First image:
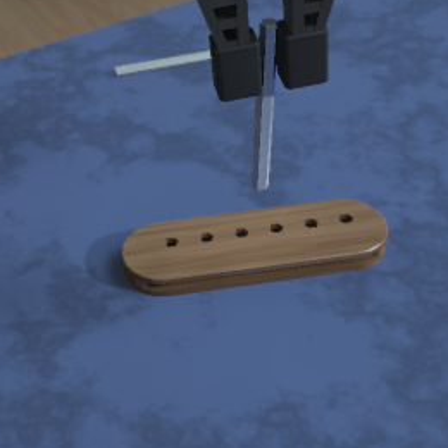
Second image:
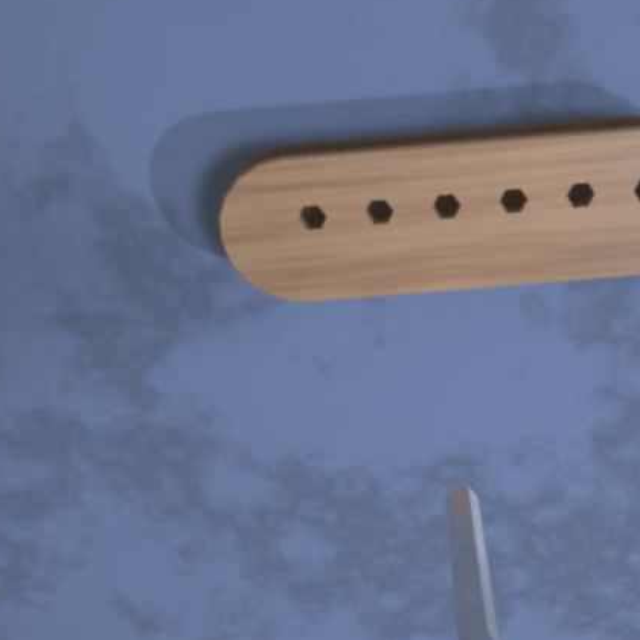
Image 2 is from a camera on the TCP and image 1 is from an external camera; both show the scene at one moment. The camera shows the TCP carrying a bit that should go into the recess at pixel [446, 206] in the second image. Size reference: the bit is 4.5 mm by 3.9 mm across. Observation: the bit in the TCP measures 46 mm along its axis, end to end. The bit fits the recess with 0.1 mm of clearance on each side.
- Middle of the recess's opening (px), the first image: (241, 232)
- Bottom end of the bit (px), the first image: (259, 186)
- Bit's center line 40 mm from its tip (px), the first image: (267, 46)
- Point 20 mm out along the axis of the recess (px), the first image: (240, 182)
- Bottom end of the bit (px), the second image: (461, 496)
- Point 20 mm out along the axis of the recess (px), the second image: (449, 257)
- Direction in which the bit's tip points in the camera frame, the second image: [-0.08, -0.46, 0.89]
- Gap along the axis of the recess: 39.7 mm
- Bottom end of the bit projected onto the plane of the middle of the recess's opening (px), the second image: (453, 346)
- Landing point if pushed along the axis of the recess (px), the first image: (258, 294)
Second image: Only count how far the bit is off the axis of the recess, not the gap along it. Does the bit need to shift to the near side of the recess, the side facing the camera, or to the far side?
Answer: near
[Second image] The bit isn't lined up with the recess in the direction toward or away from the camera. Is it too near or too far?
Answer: Too far
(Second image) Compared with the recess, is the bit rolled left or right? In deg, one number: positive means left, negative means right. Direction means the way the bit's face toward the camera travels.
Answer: 0
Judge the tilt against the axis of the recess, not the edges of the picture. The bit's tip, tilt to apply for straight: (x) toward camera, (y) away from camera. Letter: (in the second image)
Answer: x
